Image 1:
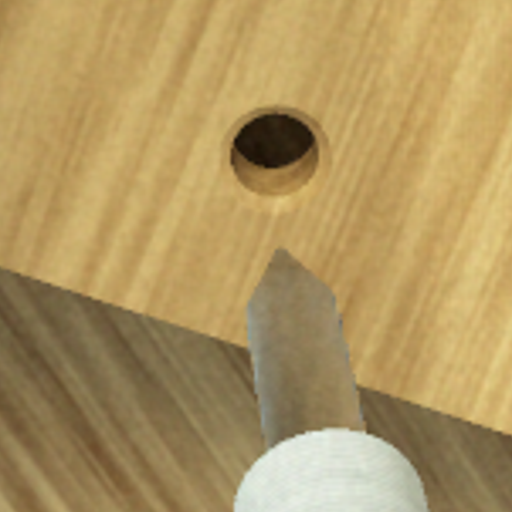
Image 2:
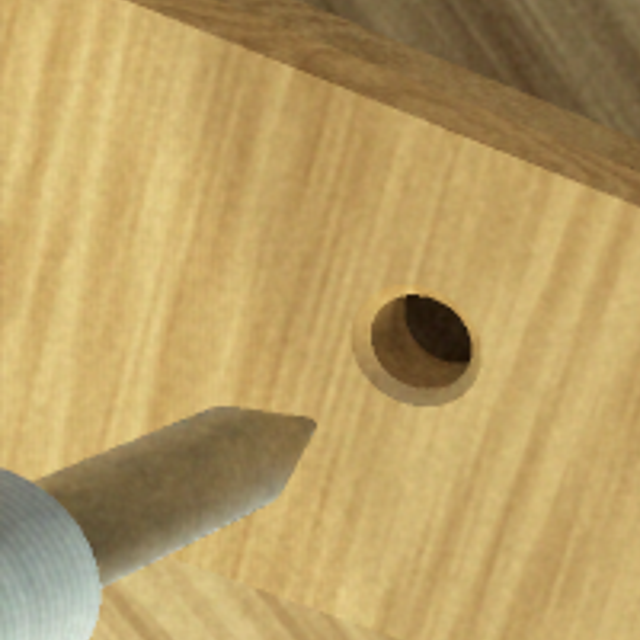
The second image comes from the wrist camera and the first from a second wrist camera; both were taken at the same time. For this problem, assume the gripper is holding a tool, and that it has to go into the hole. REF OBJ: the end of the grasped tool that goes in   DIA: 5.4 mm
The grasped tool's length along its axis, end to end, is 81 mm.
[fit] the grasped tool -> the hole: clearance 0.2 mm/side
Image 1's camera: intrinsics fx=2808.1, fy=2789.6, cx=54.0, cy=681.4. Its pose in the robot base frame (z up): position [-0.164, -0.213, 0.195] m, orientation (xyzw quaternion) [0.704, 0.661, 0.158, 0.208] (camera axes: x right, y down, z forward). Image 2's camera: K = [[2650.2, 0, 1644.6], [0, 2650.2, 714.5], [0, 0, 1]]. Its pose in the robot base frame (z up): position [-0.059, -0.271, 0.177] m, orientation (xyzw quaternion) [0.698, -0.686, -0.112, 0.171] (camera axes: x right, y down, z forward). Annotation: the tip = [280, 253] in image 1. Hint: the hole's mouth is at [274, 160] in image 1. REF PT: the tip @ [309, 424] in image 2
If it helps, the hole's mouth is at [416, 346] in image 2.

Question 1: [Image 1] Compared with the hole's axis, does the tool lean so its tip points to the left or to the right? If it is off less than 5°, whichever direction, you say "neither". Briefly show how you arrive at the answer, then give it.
Tip at [280, 253]
20 mm back along its center line: [310, 415]
If it were straight, that would be at [287, 389]
The difference has a component of 22.6 px to the right
At about 18.62 px/mm, that's 22.6 / 18.62 = 1.2 mm
Its tail end leans asin(1.2 / 20) = 3° that way, so its tip points to the left
=> neither

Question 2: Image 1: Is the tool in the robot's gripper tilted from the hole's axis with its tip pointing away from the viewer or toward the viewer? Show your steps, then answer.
Tip at [280, 253]
20 mm back along its center line: [310, 415]
If it were straight, that would be at [287, 389]
The difference has a component of 28.1 px away from the viewer
At about 16.85 px/mm, that's 28.1 / 16.85 = 1.7 mm
Its tail end leans asin(1.7 / 20) = 5° that way, so its tip points toward the viewer
=> toward

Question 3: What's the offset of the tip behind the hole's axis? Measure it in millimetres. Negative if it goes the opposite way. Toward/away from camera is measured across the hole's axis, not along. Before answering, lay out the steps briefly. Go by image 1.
Image 1: tip at [280, 253], hole at [274, 160]
Image 2: tip at [309, 424], hole at [416, 346]
Let g be the gap along the axis, d the offset away from image 1's camera, and s the offset to the right in image 1
s ≈ 0.1 mm
In image 1 it looks 5.6 mm out along the axis: 0.33 g + 0.94 d = 5.6
In image 2 it looks 6.8 mm out along the axis: 0.42 g - 0.53 d + 0.73 s = 6.8
Solving: g = 16.3 mm, d = 0.2 mm
=> 0.2
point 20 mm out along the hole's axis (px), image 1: [280, 274]
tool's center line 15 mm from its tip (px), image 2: [164, 490]
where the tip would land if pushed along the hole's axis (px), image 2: [415, 344]
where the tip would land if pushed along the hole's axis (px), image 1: [275, 161]

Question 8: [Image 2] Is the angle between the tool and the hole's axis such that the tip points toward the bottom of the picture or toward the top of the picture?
down

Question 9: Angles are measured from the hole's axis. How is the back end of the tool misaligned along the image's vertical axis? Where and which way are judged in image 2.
Tilted up
